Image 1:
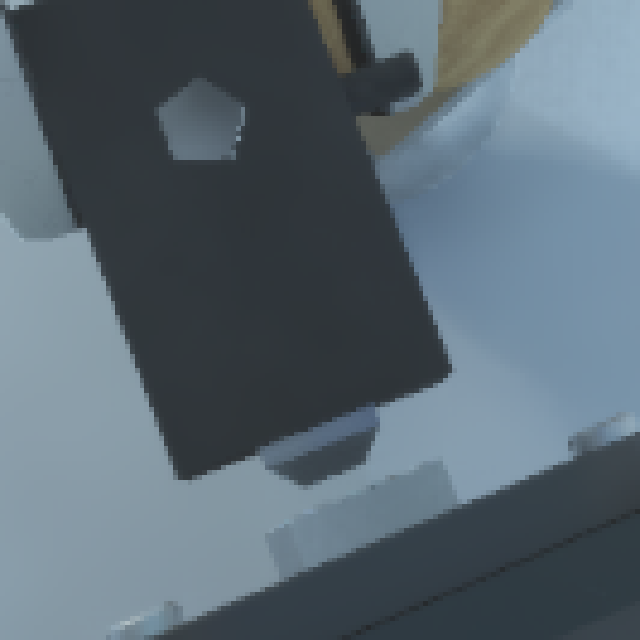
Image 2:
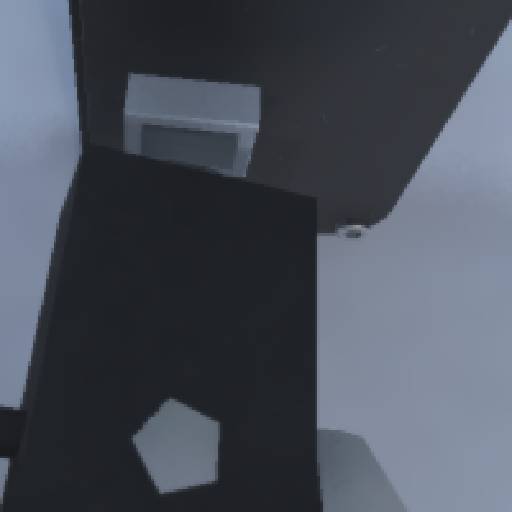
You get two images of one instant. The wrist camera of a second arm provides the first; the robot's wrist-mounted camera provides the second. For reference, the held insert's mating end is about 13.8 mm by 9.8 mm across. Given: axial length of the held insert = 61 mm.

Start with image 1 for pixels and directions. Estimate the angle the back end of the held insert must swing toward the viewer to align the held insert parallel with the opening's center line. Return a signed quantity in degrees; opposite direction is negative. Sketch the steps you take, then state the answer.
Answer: Tip at (334, 476)
50 mm back along its center line: (181, 72)
If it were straight, that would be at (171, 82)
The difference has a component of 5.8 px toward the viewer
At about 2.42 px/mm, that's 5.8 / 2.42 = 2.4 mm
Its back end leans asin(2.4 / 50) = 3° that way, so its tip points away from the viewer
=> -3
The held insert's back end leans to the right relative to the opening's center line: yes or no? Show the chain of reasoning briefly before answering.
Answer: Tip at (334, 476)
50 mm back along its center line: (181, 72)
If it were straight, that would be at (171, 82)
The difference has a component of 12.4 px to the right
At about 8.49 px/mm, that's 12.4 / 8.49 = 1.5 mm
Its back end leans asin(1.5 / 50) = 2° that way, so its tip points to the left
=> yes
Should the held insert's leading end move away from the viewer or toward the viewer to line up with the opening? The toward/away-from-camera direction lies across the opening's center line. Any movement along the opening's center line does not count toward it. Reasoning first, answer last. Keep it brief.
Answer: Image 1: tip at (334, 476), opening at (350, 496)
Image 2: tip at (187, 172), opening at (188, 147)
Let g be the gap along the axis, d the offset away from image 1's camera, and s the offset to the right in image 1
s ≈ -0.8 mm
In image 1 it looks 2.7 mm out along the axis: 1.0 g - 0.05 d = 2.7
In image 2 it looks 3.7 mm out along the axis: 0.85 g + 0.51 d - 0.14 s = 3.7
Solving: g = 2.8 mm, d = 2.3 mm
=> toward
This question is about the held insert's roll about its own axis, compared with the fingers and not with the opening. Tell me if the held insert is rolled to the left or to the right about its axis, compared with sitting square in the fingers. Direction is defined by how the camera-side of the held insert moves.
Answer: left
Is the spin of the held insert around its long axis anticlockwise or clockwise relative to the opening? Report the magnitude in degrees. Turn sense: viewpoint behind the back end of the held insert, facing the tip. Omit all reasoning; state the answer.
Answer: clockwise, 13°
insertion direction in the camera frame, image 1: [0.38, 0.91, -0.18]
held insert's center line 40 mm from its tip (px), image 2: (157, 453)
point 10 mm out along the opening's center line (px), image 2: (182, 208)
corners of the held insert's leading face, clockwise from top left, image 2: (168, 158), (215, 169), (204, 186), (159, 176)
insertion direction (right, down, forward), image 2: [0.05, -0.86, 0.51]
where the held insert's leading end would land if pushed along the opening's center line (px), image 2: (188, 156)
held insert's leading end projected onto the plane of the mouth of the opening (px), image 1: (343, 500)
